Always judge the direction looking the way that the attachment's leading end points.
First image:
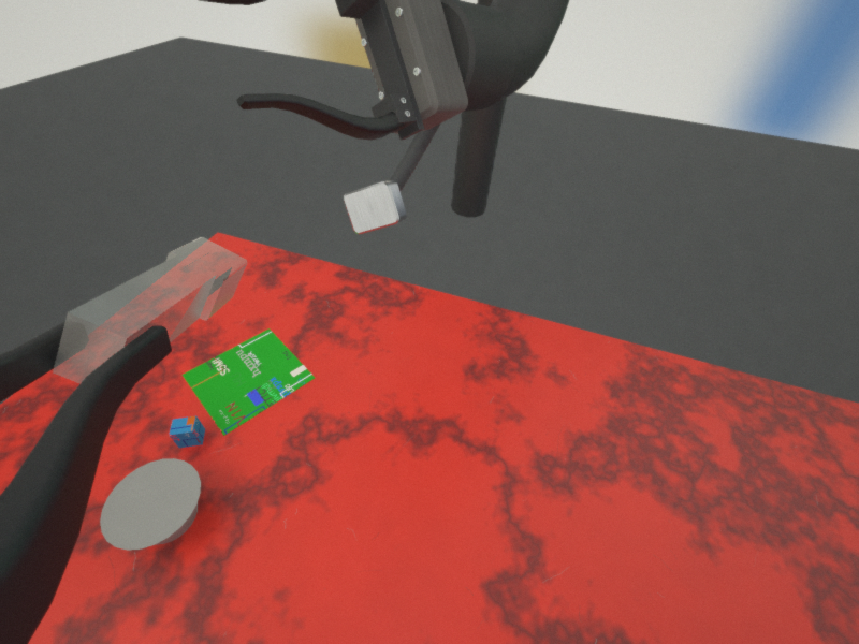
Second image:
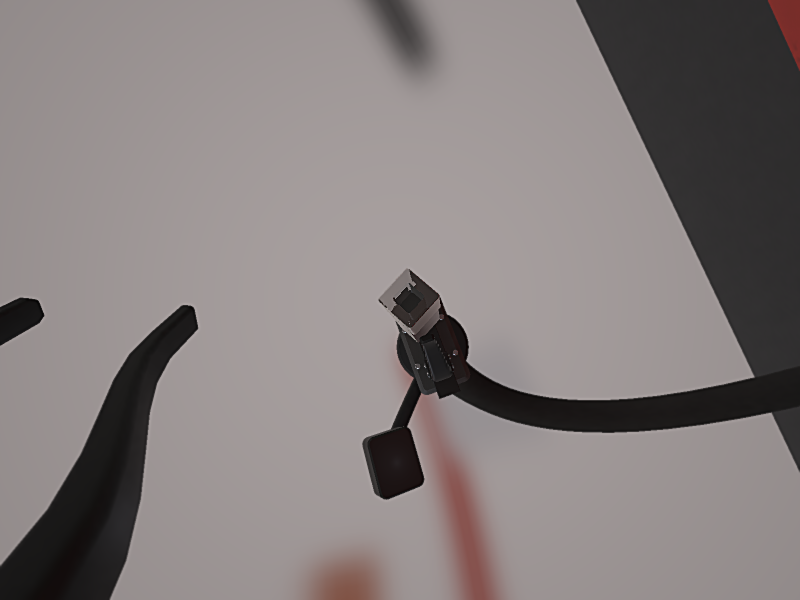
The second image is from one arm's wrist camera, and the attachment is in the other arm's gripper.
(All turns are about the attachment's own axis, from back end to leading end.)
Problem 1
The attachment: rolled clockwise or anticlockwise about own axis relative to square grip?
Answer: clockwise
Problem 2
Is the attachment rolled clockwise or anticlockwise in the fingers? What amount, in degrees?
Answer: 28° clockwise
